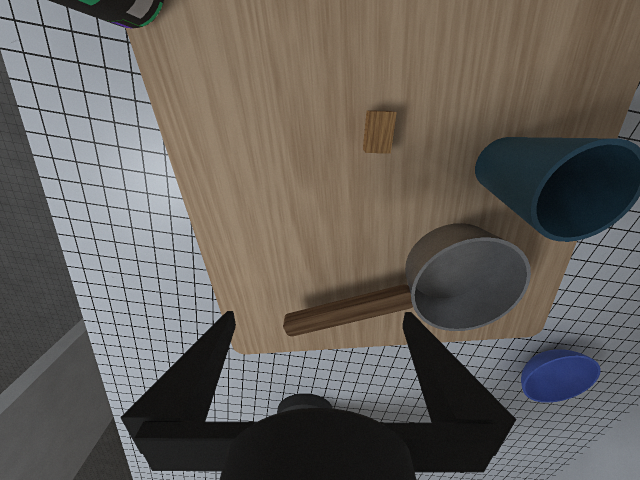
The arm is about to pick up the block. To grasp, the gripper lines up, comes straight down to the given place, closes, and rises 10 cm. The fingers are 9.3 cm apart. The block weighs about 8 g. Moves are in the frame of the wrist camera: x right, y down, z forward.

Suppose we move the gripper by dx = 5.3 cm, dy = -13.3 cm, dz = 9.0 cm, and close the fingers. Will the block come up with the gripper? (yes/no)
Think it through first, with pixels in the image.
Open fingertips: (327, 138) and (432, 139)
Their height above the table: 1.0 cm
Way in: clear.
The fingers overlap it by 0.9 cm from their tips.
Width at the pads: 2.1 cm
Once gripped, the pads press on it head-on.
Weight: about 8 g
Center of mass: (378, 131), 0.6 cm horizontally from the middle of where it's gripped
The pads can hold that.
Answer: yes

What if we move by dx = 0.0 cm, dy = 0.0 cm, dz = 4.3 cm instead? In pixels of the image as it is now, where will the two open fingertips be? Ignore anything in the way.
(253, 300) and (385, 301)
